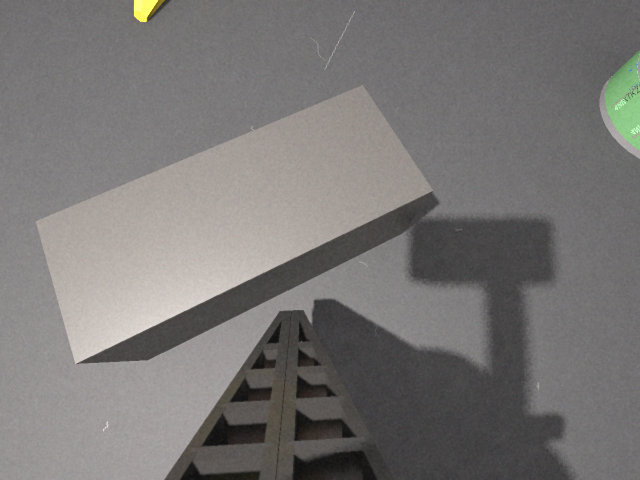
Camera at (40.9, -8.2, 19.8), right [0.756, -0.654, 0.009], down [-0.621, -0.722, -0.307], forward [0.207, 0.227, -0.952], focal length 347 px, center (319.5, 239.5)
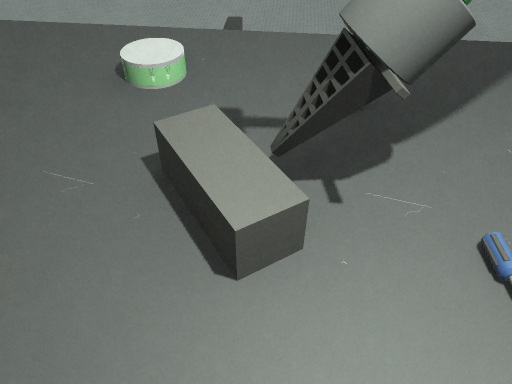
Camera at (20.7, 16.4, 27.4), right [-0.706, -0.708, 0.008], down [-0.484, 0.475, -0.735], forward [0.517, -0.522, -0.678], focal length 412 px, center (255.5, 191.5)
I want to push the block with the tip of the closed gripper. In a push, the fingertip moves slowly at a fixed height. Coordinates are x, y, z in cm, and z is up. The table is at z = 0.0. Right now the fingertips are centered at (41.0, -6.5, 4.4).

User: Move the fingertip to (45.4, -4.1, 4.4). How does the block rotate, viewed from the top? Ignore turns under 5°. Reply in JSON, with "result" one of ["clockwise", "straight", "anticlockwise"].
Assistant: {"result": "anticlockwise"}

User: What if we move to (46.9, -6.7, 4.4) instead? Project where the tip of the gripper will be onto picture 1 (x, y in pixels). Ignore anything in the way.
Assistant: (393, 239)

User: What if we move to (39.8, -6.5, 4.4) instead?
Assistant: (270, 337)
